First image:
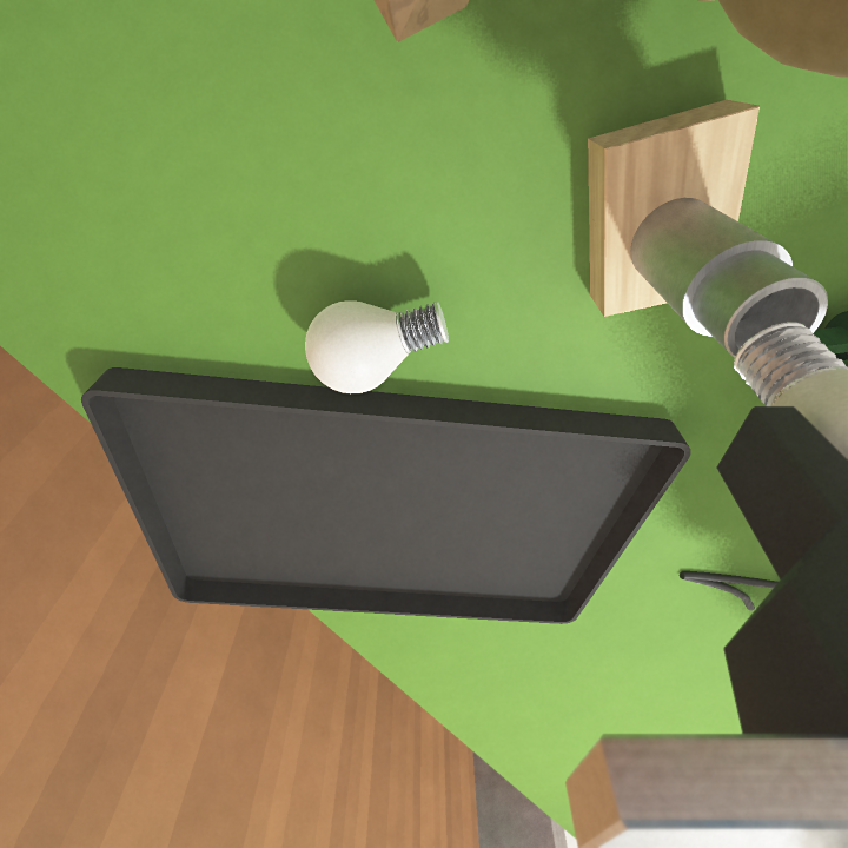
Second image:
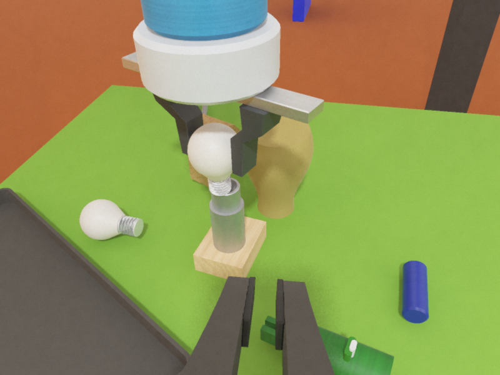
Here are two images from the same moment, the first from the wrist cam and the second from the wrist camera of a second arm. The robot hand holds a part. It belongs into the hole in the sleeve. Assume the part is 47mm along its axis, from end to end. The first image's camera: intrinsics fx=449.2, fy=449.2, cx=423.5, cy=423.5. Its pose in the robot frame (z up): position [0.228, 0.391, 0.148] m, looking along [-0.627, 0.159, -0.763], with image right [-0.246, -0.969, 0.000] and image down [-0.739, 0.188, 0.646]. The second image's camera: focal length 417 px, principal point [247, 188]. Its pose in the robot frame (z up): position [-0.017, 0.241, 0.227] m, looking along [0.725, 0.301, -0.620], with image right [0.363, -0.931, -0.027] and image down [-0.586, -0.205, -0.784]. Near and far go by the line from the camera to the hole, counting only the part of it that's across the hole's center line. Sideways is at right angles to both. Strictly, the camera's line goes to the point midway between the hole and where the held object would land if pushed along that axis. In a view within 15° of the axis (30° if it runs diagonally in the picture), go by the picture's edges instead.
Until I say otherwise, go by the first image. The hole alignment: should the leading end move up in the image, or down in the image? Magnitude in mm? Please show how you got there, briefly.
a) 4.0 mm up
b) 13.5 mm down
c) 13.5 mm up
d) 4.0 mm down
Leading end at [768, 347], hole at [775, 323]
Gap along the axis ≈ 1.3 mm
Pushed straight in, it lands at [765, 344]
Its miss has a component of 23.6 px down in the image
Scale that way ≈ 5.97 px/mm
Offset = 23.6 / 5.97 = 4.0 mm
Final answer: a

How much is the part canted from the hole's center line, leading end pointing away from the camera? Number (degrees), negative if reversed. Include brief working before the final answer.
Leading end at [768, 347]
20 mm back along its center line: [835, 421]
If it were straight, that would be at [837, 408]
The difference has a component of 12.3 px farther from the camera
At about 3.85 px/mm, that's 12.3 / 3.85 = 3.2 mm
Its tail end leans asin(3.2 / 20) = 9° that way, so its leading end points closer to the camera
Final answer: -9

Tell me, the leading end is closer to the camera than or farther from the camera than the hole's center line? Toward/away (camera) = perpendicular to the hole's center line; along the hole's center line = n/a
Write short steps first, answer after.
The first image: leading end at [768, 347], hole at [775, 323]
The second image: leading end at [220, 188], hole at [225, 185]
Let g be the gap along the axis, d the offset away from the first image's camera, and s the offset downward in the first image
s ≈ 4.0 mm
In the first image it looks 2.8 mm out along the axis: 0.71 g + 0.7 d - 0.02 s = 2.8
In the second image it looks -1.3 mm out along the axis: 0.79 g - 0.59 d - 0.18 s = -1.3
Solving: g = 1.3 mm, d = 2.8 mm
Final answer: Farther

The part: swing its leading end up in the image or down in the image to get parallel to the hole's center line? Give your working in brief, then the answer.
Leading end at [768, 347]
20 mm back along its center line: [835, 421]
If it were straight, that would be at [837, 408]
The difference has a component of 12.0 px down in the image
At about 7.06 px/mm, that's 12.0 / 7.06 = 1.7 mm
Its tail end leans asin(1.7 / 20) = 5° that way, so its leading end points up in the image
Final answer: Down
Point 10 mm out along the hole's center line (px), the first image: [808, 349]
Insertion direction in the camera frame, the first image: [0.00, -0.65, 0.76]
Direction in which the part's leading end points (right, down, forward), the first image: [-0.09, -0.76, 0.65]
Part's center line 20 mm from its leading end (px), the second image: [217, 165]
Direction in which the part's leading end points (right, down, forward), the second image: [0.05, 0.66, 0.75]
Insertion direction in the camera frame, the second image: [0.03, 0.78, 0.62]
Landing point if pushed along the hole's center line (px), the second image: [220, 189]

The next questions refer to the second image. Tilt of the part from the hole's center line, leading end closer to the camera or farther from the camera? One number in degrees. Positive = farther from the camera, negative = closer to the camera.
10

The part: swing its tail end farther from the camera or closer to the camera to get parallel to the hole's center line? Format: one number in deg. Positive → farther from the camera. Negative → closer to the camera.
10
